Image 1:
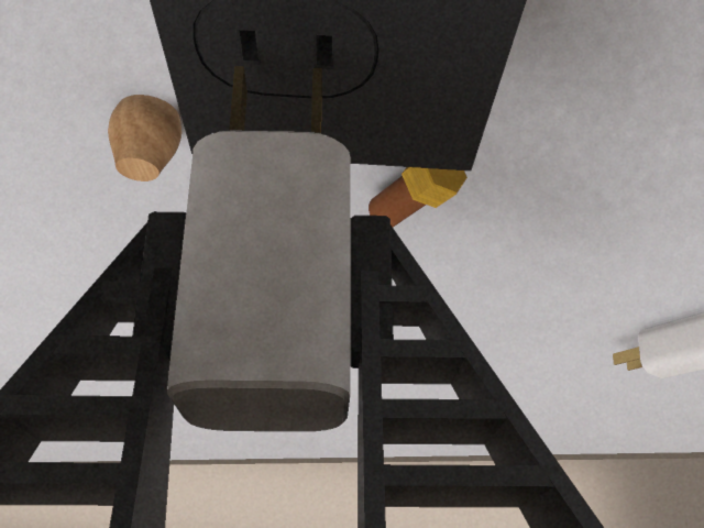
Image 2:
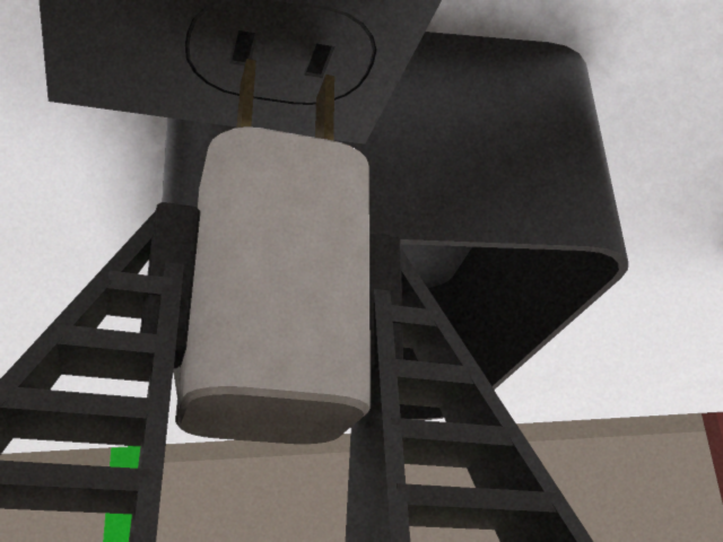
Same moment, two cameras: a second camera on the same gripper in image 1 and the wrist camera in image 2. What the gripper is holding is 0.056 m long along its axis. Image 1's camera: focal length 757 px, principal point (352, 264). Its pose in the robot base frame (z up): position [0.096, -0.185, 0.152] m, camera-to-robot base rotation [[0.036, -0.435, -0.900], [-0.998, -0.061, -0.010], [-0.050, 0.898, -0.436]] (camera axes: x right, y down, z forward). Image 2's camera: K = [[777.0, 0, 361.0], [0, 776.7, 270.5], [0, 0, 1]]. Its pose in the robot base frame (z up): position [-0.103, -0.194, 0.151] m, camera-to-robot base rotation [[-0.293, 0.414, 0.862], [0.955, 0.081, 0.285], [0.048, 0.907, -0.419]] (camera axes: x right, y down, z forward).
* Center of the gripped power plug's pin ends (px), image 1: (279, 78)
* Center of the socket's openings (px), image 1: (286, 50)
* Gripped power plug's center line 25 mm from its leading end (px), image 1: (272, 208)
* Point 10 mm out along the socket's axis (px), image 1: (281, 97)
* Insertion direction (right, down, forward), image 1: [0.05, -0.90, 0.44]
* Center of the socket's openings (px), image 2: (281, 55)
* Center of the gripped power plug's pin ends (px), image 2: (287, 78)
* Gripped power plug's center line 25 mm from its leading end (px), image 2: (280, 212)
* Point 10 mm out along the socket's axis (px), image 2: (281, 104)
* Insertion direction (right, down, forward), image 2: [-0.05, -0.91, 0.42]
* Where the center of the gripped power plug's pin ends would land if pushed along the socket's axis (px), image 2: (287, 52)
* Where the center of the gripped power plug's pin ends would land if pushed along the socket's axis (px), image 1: (282, 53)

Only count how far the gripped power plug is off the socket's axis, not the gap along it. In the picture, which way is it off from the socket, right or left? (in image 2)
right

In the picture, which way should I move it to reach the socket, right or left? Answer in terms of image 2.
left

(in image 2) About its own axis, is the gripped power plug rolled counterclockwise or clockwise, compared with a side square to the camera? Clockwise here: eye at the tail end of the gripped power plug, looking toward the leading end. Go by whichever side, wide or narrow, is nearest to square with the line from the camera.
Clockwise

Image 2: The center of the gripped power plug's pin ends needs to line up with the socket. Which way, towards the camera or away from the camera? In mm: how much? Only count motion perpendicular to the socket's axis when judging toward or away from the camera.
1 mm away

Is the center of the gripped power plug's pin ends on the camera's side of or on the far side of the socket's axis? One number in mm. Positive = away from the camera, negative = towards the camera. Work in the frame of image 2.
-1

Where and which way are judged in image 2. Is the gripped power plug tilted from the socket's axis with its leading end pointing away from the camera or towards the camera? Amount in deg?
1 degree away

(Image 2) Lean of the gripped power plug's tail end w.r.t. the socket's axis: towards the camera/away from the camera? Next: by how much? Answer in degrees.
1 degree towards

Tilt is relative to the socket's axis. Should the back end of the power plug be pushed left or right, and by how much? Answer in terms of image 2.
Right, 3°

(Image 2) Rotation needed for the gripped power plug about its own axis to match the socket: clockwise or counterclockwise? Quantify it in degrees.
0 degrees

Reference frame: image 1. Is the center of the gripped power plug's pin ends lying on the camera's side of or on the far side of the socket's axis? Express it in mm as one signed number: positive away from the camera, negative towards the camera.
1

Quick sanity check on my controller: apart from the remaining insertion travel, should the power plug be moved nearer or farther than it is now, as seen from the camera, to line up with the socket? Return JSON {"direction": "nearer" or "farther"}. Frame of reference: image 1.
{"direction": "nearer"}
